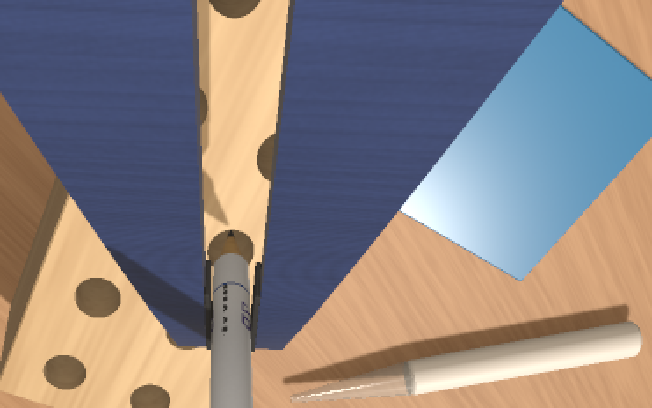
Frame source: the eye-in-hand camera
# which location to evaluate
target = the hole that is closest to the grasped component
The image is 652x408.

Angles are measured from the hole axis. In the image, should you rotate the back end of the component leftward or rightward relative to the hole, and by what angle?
Rightward, 5.9°
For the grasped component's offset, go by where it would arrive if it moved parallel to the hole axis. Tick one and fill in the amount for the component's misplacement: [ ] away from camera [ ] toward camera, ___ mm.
Toward camera, 6 mm
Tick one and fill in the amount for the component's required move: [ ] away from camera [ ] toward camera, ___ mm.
Away from camera, 6 mm
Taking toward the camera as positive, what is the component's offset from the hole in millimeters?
6 mm
